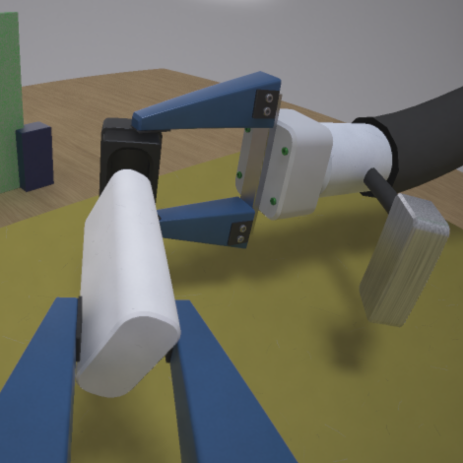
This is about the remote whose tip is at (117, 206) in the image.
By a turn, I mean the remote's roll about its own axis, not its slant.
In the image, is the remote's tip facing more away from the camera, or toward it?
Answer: Away

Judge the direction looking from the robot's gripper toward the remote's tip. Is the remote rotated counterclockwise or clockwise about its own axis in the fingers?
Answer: Clockwise
